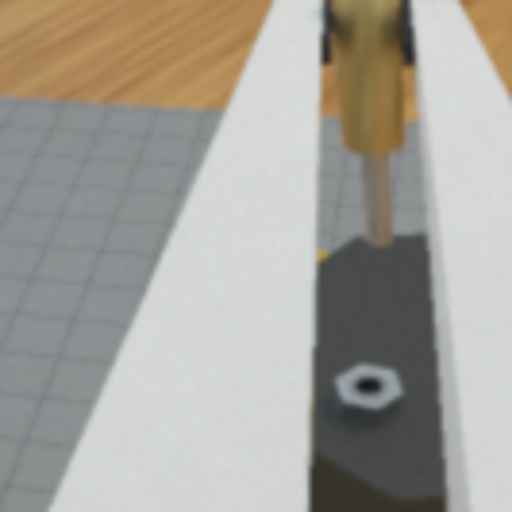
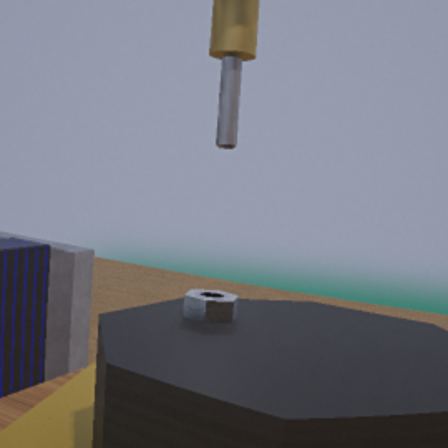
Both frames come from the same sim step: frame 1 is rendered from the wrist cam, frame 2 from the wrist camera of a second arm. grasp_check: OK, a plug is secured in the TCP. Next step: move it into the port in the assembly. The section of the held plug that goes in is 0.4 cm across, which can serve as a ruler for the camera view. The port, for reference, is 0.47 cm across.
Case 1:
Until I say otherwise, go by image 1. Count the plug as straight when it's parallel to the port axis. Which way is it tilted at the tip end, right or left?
right
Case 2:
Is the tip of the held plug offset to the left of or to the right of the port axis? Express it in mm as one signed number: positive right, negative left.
0.8
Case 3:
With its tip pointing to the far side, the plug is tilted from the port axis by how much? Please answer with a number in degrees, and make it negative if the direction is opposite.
1
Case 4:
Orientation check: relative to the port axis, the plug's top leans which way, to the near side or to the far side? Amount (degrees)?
1° to the near side
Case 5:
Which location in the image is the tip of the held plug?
(380, 241)
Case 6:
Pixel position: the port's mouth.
(369, 386)
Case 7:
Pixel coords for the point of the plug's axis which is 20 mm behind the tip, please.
(373, 127)
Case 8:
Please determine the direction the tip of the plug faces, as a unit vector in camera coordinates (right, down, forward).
[0.10, 0.91, 0.40]
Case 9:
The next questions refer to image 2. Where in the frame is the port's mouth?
(211, 295)
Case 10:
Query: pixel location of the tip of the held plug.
(225, 148)
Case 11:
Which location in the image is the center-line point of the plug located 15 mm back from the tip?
(231, 71)
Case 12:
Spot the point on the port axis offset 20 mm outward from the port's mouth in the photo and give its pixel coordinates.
(221, 192)
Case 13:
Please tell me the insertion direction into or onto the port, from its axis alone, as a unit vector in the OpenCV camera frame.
[-0.09, 0.99, 0.03]
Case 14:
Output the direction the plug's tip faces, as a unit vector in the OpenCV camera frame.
[-0.07, 1.00, -0.04]
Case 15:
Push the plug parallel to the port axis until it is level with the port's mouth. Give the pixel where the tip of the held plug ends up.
(212, 296)
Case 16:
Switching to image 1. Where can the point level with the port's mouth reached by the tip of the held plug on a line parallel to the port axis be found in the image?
(373, 386)
